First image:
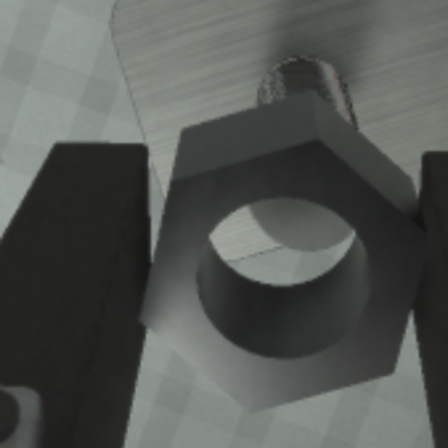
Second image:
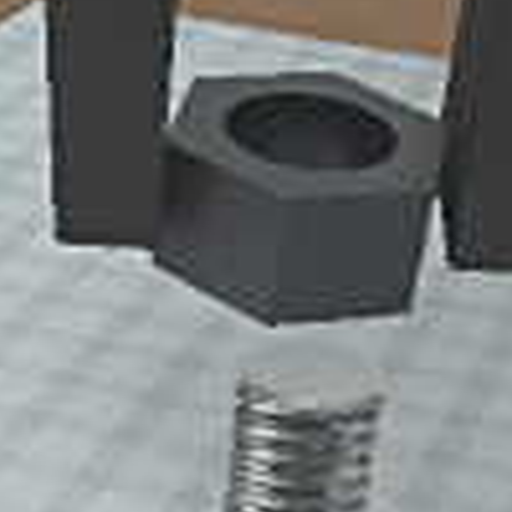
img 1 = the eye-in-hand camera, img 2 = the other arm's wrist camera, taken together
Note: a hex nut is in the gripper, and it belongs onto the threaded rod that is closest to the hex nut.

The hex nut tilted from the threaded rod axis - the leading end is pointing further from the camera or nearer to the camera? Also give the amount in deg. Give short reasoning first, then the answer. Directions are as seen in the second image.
If it were straight, the hex nut would be seen about 69° from end-on
It's seen about 62° from end-on
Its back end leans 69 - 62 = 7° nearer to the camera, so its leading end points further from the camera
Answer: Further, 7°
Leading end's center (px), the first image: (281, 214)
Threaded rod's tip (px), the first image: (308, 190)
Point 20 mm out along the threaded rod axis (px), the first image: (311, 253)
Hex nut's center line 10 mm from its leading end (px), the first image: (283, 260)
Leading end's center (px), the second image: (291, 256)
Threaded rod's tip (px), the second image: (311, 371)
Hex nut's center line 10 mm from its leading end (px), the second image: (305, 165)
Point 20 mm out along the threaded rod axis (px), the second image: (332, 182)
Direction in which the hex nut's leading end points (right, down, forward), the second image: [-0.10, 0.79, 0.60]
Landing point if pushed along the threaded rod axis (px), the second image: (280, 364)
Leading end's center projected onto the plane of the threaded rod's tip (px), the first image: (282, 181)

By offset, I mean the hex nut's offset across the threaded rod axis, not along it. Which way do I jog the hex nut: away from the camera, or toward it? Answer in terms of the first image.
away

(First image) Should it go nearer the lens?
No
